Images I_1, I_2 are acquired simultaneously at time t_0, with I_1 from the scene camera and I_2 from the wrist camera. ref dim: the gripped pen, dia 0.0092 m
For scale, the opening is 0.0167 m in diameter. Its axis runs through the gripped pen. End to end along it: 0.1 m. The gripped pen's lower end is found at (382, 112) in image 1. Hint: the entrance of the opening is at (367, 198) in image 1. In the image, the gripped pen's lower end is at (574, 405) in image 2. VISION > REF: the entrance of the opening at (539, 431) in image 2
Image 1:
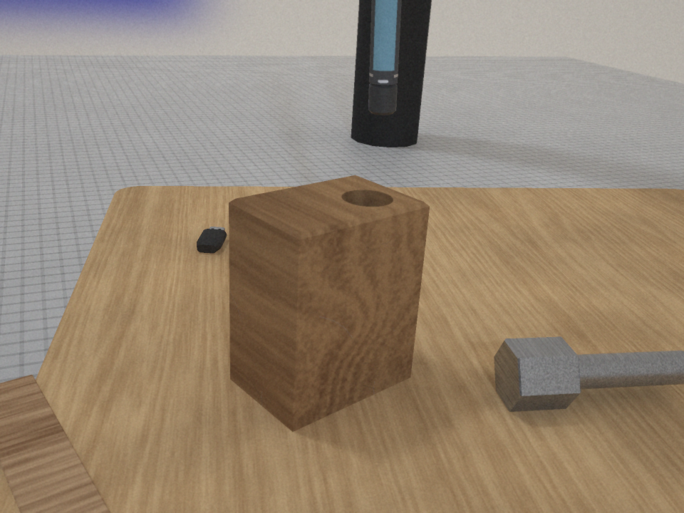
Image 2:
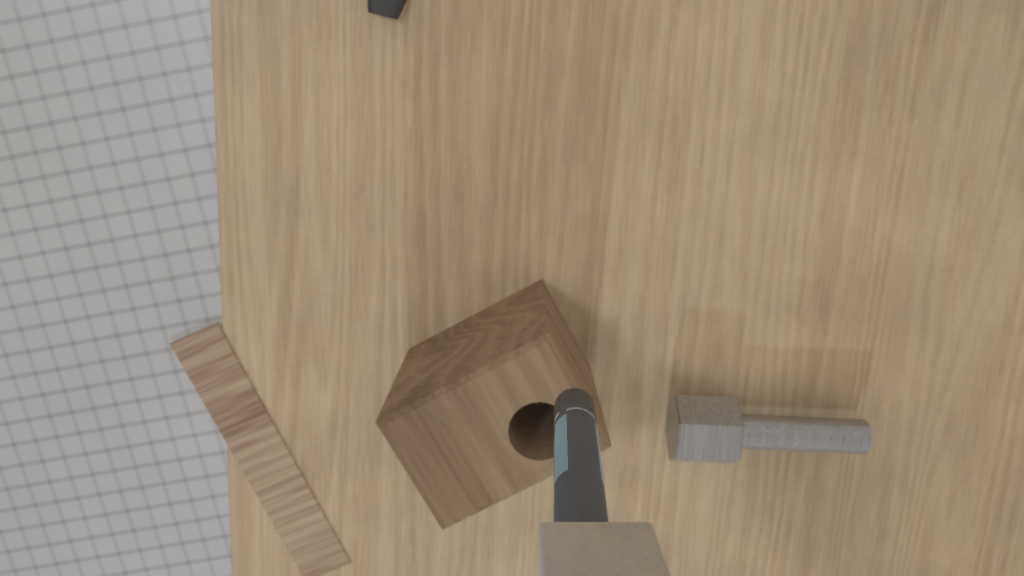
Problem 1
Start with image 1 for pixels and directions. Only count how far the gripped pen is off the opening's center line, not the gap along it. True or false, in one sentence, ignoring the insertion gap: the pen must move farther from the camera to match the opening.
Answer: False, it must not move farther from the camera.
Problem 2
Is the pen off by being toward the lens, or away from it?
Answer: Away from the lens, 18.4 mm.
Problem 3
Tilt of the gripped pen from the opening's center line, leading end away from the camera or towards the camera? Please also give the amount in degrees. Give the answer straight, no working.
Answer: Away, 2 degrees
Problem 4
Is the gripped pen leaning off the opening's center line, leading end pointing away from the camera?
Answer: Yes
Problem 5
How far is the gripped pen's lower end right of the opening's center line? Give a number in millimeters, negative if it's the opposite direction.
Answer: 2.6
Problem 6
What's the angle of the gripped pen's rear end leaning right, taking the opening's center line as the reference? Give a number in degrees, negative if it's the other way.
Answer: -2
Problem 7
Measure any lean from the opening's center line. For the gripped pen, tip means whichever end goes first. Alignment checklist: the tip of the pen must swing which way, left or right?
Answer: left
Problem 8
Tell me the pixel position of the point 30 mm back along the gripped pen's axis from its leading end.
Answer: (385, 17)
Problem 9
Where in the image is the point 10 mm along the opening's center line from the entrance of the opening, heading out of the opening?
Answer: (369, 167)
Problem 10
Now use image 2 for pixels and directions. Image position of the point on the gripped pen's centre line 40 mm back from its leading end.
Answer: (579, 491)
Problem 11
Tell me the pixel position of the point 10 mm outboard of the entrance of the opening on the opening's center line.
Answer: (540, 447)
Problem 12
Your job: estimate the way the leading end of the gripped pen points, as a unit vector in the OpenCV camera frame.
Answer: [0.06, -0.25, 0.97]
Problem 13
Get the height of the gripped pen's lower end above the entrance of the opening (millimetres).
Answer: 23.8 mm
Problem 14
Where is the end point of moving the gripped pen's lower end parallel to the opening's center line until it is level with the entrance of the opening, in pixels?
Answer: (568, 370)
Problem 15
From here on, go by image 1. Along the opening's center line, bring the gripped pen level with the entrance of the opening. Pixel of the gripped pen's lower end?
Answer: (376, 181)
